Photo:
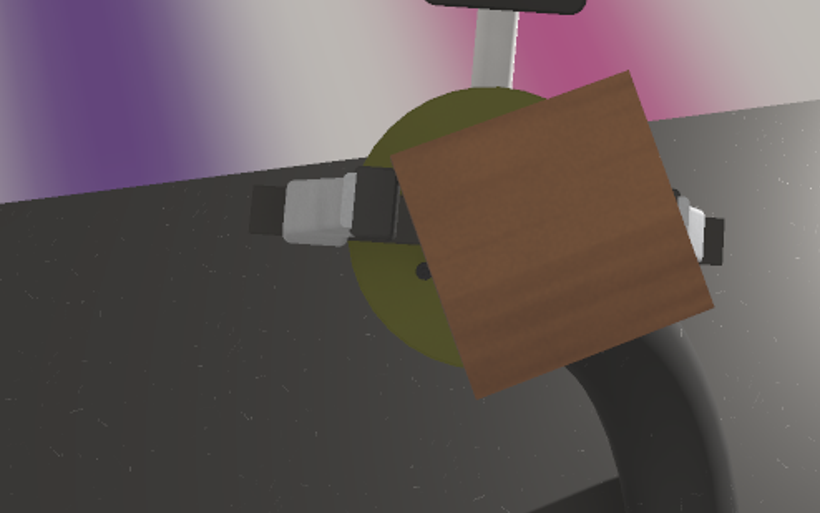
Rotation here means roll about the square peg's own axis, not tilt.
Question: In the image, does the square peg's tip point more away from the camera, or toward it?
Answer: toward
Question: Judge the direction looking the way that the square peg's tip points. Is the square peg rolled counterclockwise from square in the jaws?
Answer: no
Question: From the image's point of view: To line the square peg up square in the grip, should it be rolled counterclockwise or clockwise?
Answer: clockwise
